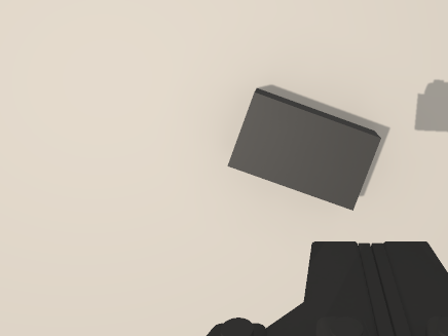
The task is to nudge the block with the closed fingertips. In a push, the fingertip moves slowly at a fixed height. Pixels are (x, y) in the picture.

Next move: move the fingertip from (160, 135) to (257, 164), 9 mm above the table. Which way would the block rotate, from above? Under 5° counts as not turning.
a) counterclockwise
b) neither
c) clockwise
a
